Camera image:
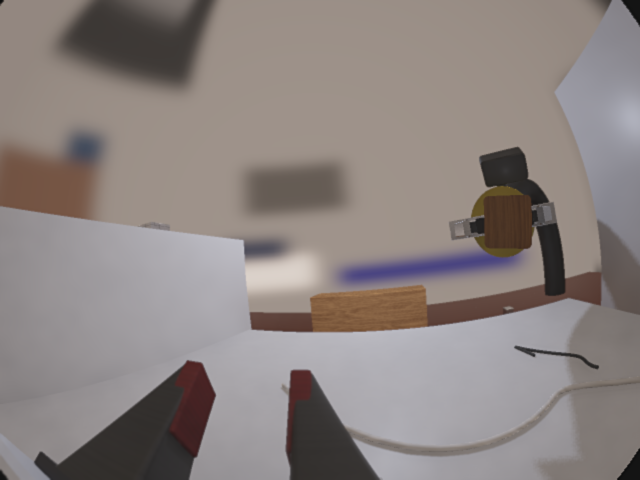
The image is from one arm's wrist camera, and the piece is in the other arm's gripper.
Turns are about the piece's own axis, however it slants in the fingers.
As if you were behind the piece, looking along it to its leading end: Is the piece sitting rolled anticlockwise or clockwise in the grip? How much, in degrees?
anticlockwise, 9°

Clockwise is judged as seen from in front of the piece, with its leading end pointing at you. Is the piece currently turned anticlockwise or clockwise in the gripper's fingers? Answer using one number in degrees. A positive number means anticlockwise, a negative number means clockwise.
-9
